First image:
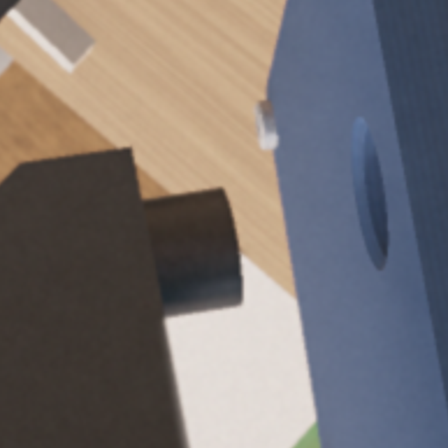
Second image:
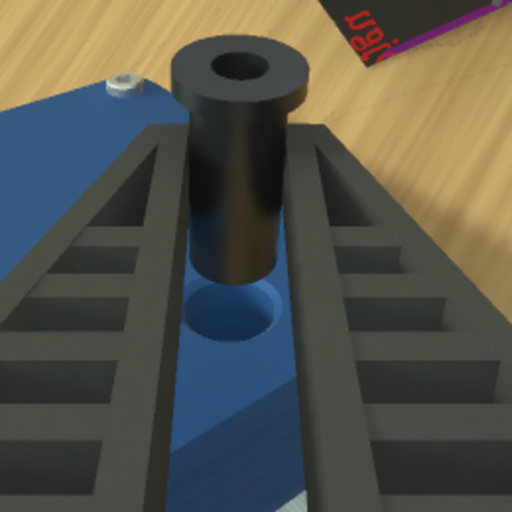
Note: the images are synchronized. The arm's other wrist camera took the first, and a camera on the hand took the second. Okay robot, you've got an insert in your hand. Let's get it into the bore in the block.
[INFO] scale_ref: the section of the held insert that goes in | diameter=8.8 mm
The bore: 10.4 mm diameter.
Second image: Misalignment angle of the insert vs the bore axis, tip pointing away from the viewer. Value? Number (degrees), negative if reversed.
4.8
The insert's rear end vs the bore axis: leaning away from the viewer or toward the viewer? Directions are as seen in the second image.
toward
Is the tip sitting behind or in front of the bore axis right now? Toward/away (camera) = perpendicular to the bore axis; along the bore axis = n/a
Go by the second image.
in front
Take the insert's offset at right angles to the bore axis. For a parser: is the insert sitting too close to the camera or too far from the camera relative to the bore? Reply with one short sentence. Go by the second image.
It is too close to the camera.
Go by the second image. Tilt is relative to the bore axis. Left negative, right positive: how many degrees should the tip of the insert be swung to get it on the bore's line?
1.6°
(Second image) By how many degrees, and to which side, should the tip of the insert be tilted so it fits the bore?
1.6° to the right
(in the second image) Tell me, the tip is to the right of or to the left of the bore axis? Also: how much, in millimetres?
right, 0.4 mm
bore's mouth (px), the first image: (368, 193)
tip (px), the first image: (230, 246)
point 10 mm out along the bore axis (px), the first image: (239, 212)
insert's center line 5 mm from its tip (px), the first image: (162, 257)
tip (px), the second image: (233, 254)
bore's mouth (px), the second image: (229, 304)
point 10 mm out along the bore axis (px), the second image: (229, 231)
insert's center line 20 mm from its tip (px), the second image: (239, 79)
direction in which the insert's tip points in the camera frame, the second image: [-0.03, 0.83, 0.55]
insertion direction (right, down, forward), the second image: [0.00, 0.88, 0.48]
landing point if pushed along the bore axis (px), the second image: (233, 341)
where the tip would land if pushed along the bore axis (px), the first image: (387, 224)
